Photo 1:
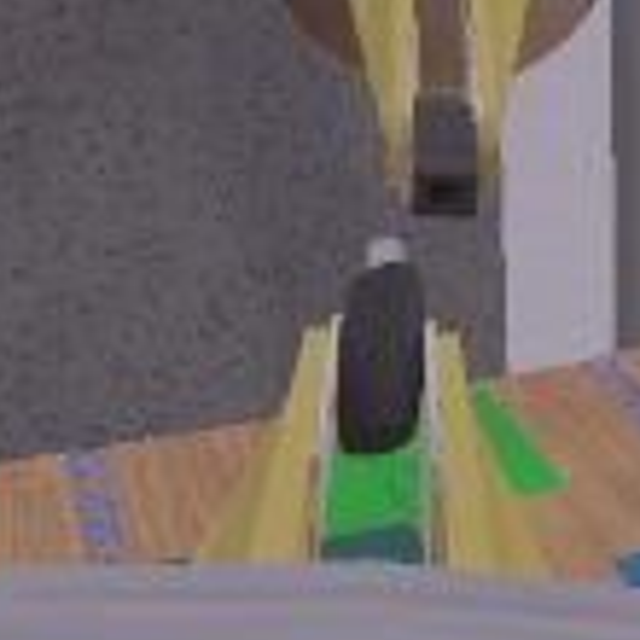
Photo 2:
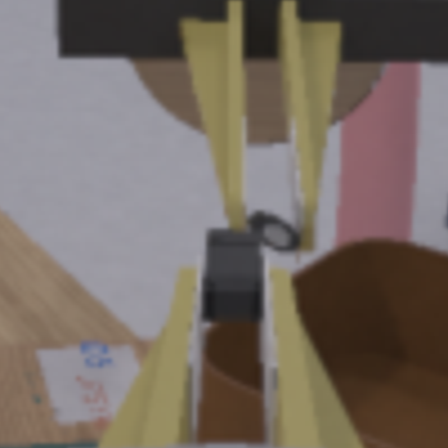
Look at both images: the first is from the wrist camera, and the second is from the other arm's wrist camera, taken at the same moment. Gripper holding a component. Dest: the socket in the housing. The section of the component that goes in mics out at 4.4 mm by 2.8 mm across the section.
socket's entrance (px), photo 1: (445, 195)
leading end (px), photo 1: (385, 247)
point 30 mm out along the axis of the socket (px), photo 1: (448, 319)
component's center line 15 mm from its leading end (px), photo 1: (381, 339)
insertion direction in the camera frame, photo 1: [0.03, -0.43, 0.90]
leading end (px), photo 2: (277, 236)
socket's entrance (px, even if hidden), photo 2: (234, 249)
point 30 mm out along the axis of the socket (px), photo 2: (234, 200)
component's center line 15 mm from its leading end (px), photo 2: (273, 232)
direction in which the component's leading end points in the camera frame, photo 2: [-0.01, 0.00, -1.00]
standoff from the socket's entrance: 12.0 mm
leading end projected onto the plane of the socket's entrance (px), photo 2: (279, 258)
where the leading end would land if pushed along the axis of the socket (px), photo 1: (388, 202)
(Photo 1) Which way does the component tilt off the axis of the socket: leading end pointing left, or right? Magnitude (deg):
0 degrees
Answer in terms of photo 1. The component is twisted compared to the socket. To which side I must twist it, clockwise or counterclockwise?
Clockwise
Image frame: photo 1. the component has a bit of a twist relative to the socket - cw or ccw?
ccw
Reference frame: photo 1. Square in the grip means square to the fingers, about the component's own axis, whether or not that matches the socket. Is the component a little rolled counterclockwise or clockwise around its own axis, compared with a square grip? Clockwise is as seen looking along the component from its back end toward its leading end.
counterclockwise
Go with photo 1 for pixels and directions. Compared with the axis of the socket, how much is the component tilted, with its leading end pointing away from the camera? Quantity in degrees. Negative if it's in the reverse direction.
-14
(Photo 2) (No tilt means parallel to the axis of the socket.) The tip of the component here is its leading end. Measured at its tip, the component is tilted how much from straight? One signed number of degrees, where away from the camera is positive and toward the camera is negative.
-14°
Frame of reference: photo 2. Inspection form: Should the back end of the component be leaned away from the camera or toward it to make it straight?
The back end should be leaned 14° toward the camera.
